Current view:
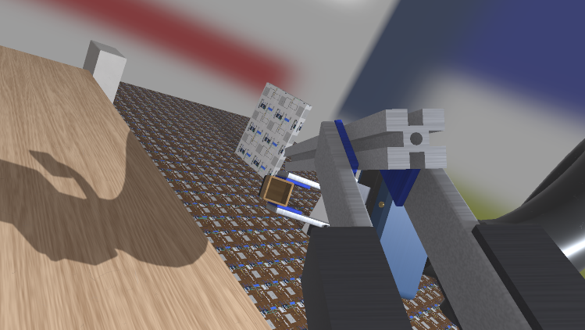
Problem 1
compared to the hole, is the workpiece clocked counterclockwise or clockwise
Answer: counterclockwise
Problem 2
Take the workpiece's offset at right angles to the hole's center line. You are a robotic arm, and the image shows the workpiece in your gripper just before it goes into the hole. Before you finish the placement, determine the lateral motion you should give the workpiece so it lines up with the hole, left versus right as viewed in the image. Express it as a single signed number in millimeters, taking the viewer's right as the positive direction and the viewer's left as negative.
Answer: -7.7 mm
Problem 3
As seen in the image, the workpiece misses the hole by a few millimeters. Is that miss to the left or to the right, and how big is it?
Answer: To the right, 7.7 mm
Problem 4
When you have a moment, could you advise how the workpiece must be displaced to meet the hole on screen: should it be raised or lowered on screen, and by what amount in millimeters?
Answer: Lowered, 22.1 mm
